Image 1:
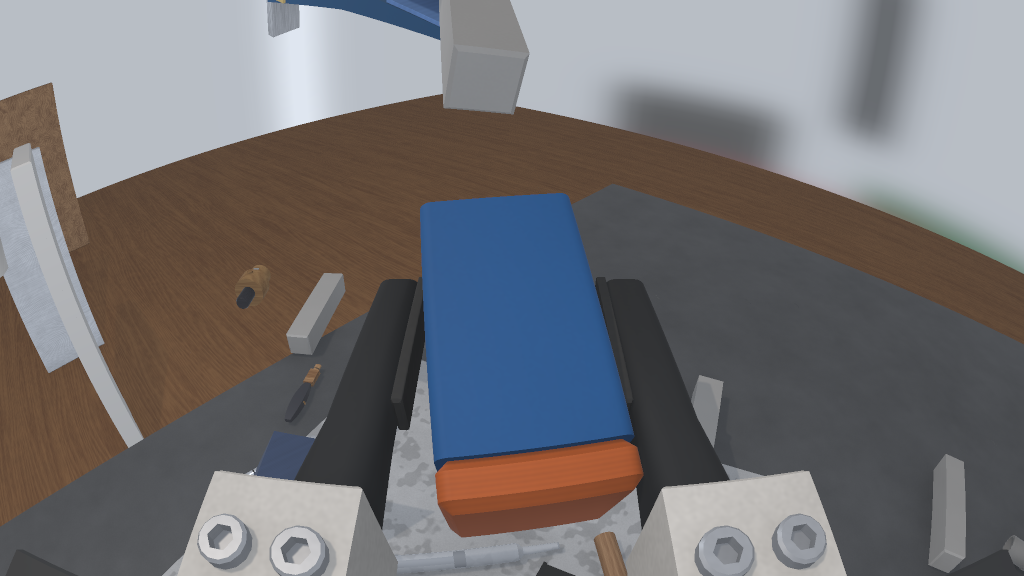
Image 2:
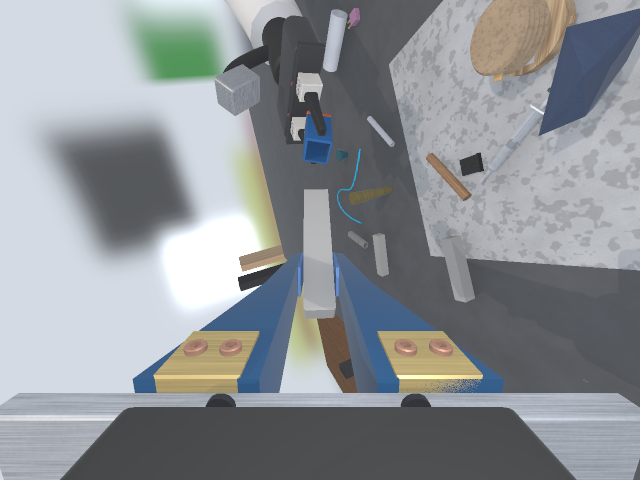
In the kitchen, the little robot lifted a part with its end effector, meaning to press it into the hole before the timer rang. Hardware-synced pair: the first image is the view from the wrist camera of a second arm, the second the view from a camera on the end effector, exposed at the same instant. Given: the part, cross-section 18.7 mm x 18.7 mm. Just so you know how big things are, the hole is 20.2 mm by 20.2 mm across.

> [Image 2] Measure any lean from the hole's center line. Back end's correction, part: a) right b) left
b

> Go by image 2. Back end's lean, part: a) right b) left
a

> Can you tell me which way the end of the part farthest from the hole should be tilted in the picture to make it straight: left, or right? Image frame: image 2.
Left

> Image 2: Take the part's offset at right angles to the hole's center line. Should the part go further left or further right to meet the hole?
right

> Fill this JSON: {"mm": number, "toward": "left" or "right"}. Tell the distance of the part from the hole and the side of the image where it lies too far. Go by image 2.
{"mm": 0.9, "toward": "left"}

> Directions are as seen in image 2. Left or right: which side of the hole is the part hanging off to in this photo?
left

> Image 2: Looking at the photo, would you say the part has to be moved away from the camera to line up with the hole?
No

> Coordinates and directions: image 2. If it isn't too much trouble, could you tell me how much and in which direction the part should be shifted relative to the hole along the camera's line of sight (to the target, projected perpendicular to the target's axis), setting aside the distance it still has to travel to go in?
3.8 mm toward the camera

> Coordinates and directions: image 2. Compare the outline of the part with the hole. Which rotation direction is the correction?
Clockwise

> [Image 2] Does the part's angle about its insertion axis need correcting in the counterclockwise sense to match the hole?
No.

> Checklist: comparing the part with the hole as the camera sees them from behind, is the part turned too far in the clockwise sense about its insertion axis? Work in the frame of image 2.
No
